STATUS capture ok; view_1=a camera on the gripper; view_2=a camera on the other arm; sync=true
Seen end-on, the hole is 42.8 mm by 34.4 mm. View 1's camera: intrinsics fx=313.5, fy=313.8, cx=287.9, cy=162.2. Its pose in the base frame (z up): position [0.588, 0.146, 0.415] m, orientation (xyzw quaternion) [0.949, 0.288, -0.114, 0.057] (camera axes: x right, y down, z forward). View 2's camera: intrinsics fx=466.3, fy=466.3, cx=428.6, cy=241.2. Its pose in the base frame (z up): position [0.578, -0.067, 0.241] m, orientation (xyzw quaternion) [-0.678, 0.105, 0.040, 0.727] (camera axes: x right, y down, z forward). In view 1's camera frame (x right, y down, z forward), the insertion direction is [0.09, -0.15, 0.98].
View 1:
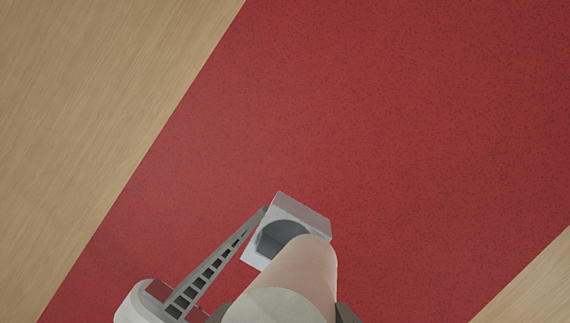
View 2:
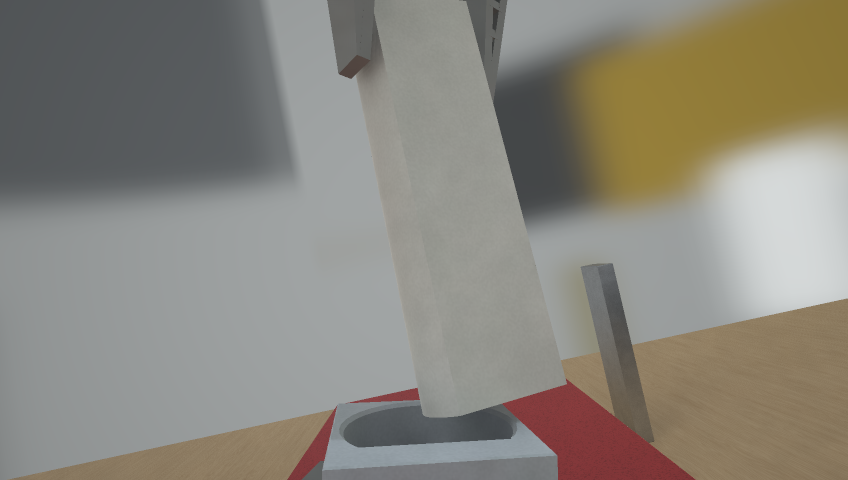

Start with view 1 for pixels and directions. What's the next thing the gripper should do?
Tilt the grasped workpiece's back end 6 degrees right and 12 degrees away from the camera, pivoting on its tip. Turn it 16 degrees clockwise, as seen from its back end. Shift the grasped workpiece 17.8 mm left and 4.5 mm towards the camera. Then guide it straight in.
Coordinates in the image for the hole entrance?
(285, 249)
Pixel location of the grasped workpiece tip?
(308, 262)
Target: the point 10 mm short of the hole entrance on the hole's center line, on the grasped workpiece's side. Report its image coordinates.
(283, 255)
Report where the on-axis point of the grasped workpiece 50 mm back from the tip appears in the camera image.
(299, 284)
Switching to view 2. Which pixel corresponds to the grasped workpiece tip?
(494, 398)
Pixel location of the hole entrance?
(428, 424)
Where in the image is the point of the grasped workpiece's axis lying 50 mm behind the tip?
(453, 220)
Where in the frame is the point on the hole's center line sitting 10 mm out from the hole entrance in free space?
(427, 384)
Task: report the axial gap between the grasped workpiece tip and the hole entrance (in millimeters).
5.0 mm
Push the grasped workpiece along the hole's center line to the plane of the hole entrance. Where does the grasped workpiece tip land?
(494, 417)
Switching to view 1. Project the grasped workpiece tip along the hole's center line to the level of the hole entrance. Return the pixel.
(309, 258)
